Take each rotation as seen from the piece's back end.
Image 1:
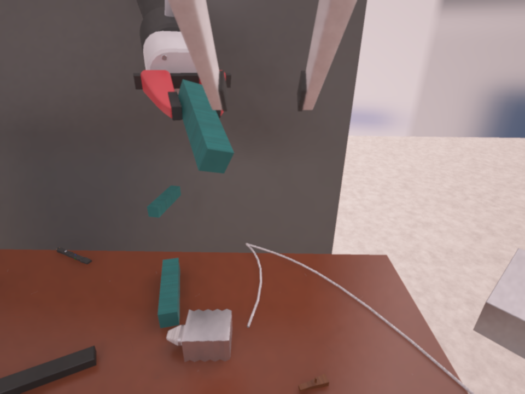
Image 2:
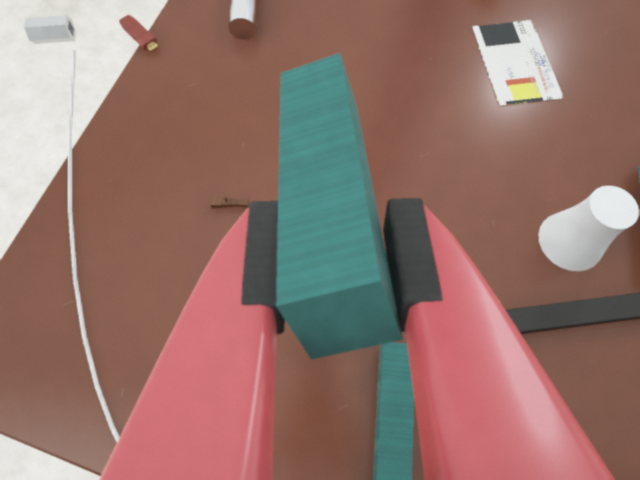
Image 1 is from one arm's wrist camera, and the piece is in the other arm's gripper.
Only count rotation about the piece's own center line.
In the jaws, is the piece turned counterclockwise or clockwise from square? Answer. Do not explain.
counterclockwise
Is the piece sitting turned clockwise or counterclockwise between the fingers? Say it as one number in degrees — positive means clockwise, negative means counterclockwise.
-18
